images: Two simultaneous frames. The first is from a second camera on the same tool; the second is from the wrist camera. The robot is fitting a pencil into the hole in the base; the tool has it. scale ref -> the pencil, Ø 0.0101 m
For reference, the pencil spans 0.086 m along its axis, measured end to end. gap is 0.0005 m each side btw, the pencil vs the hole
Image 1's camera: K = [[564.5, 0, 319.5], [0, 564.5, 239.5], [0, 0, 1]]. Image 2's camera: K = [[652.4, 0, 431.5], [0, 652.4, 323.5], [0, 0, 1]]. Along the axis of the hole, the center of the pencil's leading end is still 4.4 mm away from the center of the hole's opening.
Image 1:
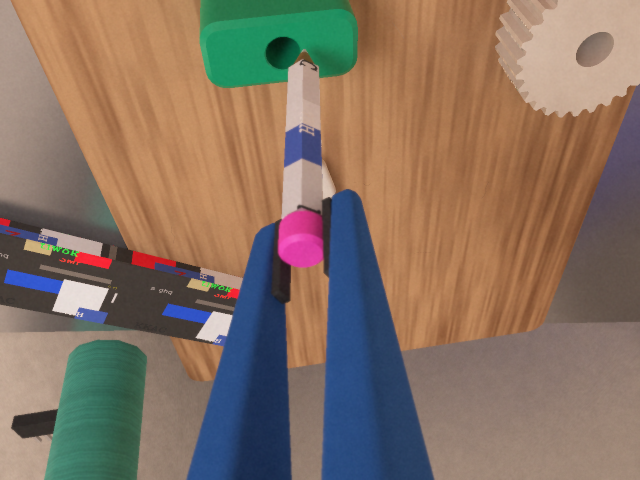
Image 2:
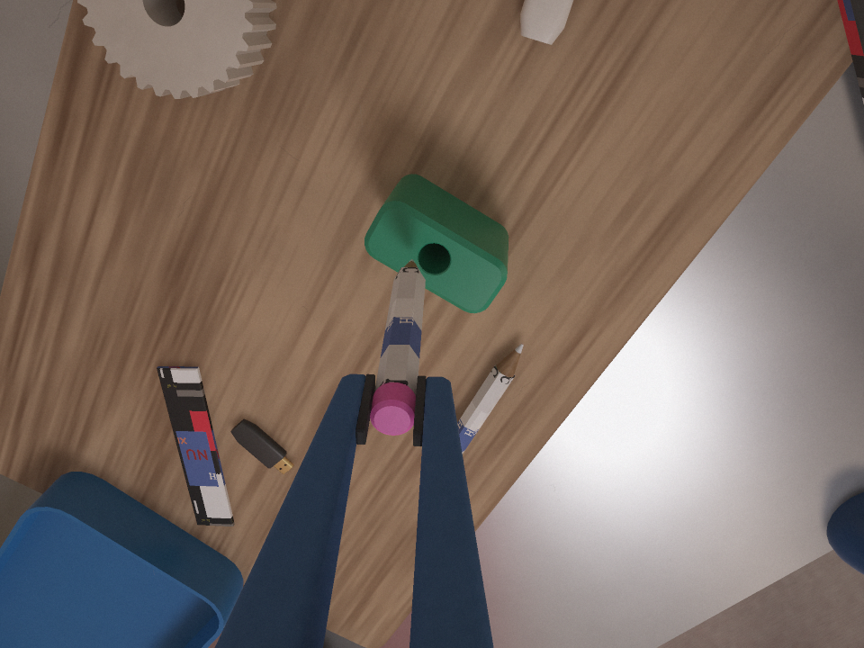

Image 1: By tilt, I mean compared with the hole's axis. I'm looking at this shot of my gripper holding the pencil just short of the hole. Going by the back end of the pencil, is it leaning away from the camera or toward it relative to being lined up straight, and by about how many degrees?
Toward the camera, 2°

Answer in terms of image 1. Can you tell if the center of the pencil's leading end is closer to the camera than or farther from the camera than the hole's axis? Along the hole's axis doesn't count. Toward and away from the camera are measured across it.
Closer

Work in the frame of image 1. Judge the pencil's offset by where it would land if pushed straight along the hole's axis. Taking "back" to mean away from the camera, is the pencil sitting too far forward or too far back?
too far forward
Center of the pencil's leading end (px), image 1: (304, 50)
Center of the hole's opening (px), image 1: (283, 54)
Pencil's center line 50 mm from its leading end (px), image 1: (303, 148)
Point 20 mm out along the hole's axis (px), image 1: (289, 88)
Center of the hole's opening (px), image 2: (434, 259)
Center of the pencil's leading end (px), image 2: (412, 260)
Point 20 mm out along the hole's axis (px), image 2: (426, 280)
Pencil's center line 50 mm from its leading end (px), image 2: (402, 337)
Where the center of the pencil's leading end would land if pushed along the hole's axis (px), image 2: (413, 256)
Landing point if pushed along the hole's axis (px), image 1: (302, 43)

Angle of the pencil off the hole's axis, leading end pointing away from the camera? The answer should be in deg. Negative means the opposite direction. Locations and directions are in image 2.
-2

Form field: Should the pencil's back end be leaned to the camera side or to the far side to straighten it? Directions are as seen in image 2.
The back end should be leaned 2° to the camera side.
